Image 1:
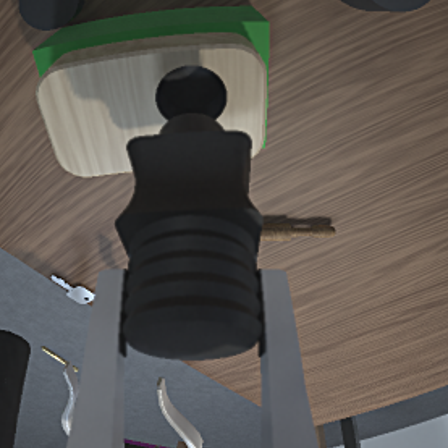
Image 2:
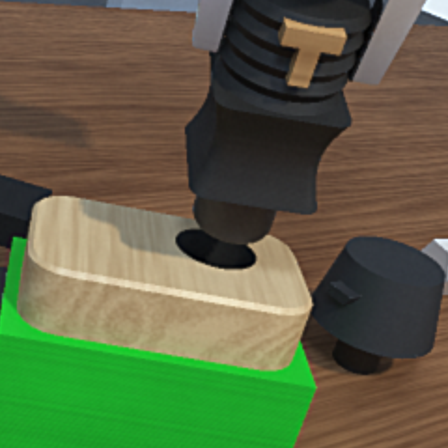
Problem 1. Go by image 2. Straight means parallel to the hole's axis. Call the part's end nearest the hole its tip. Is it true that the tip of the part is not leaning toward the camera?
Yes
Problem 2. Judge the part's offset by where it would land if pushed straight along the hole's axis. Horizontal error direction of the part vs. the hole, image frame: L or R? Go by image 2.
R
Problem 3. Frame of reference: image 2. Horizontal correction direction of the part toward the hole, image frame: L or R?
L
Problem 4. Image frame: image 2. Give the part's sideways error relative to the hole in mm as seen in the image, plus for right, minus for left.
+1.6 mm
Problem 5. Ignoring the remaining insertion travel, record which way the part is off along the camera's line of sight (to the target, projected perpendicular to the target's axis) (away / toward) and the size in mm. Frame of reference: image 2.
Toward, 8.4 mm
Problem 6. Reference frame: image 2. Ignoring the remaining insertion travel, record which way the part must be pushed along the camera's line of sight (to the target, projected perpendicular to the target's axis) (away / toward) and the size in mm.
Away, 8.4 mm
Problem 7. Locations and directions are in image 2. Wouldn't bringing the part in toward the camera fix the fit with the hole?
No
